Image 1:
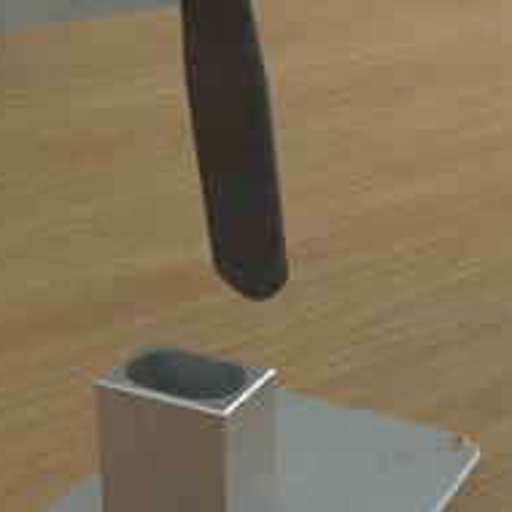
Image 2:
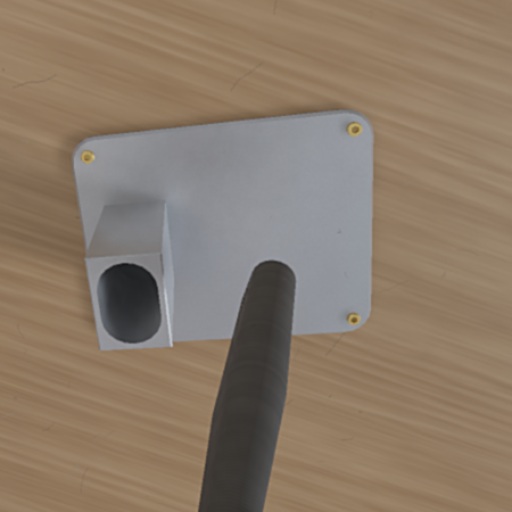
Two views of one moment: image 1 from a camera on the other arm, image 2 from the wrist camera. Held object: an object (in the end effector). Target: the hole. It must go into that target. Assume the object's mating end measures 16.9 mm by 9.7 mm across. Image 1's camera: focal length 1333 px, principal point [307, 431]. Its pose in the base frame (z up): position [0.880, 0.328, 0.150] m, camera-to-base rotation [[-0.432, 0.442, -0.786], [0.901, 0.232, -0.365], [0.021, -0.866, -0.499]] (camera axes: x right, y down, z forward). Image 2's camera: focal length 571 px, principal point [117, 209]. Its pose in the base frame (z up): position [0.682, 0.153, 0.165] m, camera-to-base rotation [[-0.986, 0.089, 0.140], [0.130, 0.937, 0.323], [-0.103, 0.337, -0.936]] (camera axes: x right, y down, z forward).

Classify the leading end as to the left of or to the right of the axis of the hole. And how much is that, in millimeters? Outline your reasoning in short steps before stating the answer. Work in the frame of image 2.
Leading end at [269, 285], hole at [129, 304]
Gap along the axis ≈ 2.7 mm
Pushed straight in, it lands at [267, 280]
Its miss has a component of 139.5 px to the right
Scale that way ≈ 4.21 px/mm
Offset = 139.5 / 4.21 = 33.1 mm
Answer: Right, 33.1 mm
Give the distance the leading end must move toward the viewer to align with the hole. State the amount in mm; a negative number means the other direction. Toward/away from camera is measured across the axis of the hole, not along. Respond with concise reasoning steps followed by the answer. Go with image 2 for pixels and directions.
Image 2: leading end at [269, 285], hole at [129, 304]
Image 1: leading end at [253, 288], hole at [185, 374]
Let g be the gap along the axis, d the offset away from image 2's camera, and s the offset to the right in image 2
s ≈ 33.1 mm
In image 2 it looks -9.8 mm out along the axis: 0.49 g + 0.84 d - 0.21 s = -9.8
In image 1 it looks 16.5 mm out along the axis: 0.89 g - 0.25 d + 0.39 s = 16.5
Solving: g = 2.6 mm, d = -4.9 mm
Answer: -4.9
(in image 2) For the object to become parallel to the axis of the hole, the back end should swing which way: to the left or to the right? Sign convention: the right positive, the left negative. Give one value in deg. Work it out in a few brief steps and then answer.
Leading end at [269, 285]
50 mm back along its center line: [243, 435]
If it were straight, that would be at [318, 441]
The difference has a component of 74.3 px to the left
At about 6.84 px/mm, that's 74.3 / 6.84 = 10.9 mm
Its back end leans asin(10.9 / 50) = 13° that way, so its leading end points to the right
Answer: +13
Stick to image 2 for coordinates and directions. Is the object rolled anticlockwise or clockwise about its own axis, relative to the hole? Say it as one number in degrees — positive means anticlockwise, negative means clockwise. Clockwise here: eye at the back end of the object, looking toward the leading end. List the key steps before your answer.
Across its leading end, its midline runs from [256, 280] to [281, 289]
Matched to the hole, that would run from [256, 284] to [282, 285]
So it's rolled about 21° clockwise
Answer: -21
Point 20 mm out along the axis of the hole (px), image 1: [182, 268]
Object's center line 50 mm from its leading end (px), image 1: [221, 47]
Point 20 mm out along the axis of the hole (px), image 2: [121, 350]
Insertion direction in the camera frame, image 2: [0.10, -0.34, 0.94]
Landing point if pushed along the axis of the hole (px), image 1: [253, 300]
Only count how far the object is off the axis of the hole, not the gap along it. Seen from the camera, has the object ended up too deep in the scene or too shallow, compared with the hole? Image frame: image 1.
Too deep
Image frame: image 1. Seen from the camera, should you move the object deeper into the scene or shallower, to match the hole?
Shallower
